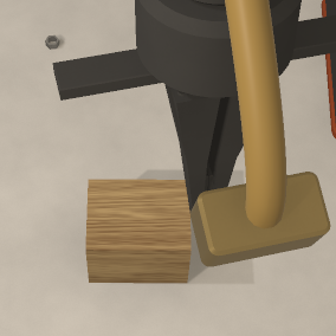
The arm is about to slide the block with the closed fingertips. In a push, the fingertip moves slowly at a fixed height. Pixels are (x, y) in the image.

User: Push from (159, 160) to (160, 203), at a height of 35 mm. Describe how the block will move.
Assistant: It slides, and turns clockwise by about 10° (seen from above).

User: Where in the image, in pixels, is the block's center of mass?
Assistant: (138, 231)
